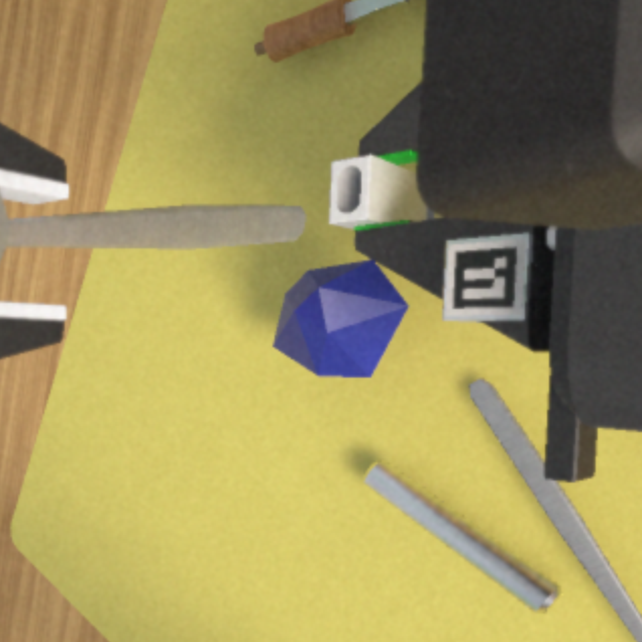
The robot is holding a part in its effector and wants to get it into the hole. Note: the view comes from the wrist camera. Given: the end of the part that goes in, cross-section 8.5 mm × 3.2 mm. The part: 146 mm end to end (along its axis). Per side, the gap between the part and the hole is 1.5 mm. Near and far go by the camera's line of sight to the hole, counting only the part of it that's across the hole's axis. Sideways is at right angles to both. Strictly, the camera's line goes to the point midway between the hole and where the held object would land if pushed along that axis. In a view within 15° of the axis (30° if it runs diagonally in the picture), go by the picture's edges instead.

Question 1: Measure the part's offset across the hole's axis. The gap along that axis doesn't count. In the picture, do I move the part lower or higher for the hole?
Move it higher in the picture.

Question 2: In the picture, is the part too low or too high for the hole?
It's too low in the picture.

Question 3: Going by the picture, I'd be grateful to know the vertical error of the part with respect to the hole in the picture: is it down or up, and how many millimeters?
Down, 10.6 mm

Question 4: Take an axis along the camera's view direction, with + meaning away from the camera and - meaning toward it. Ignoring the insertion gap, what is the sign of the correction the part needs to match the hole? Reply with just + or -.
-

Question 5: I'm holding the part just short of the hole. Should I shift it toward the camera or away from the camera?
I should shift it toward the camera.

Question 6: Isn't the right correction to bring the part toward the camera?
Yes

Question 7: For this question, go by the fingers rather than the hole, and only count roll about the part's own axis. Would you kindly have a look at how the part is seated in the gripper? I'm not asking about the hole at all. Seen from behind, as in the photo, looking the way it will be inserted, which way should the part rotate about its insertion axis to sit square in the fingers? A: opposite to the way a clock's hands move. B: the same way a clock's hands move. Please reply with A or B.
A

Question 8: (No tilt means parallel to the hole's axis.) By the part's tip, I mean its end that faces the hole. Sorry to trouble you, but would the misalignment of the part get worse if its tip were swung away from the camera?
Yes

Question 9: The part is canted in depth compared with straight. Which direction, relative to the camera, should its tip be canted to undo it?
Toward the camera

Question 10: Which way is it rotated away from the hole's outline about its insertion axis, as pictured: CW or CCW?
CW

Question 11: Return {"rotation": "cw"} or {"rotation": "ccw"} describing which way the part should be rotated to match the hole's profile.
{"rotation": "ccw"}

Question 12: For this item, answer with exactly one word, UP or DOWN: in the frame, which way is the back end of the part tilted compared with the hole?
DOWN

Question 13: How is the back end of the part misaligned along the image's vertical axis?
Tilted down

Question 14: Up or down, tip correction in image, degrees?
Down 5°
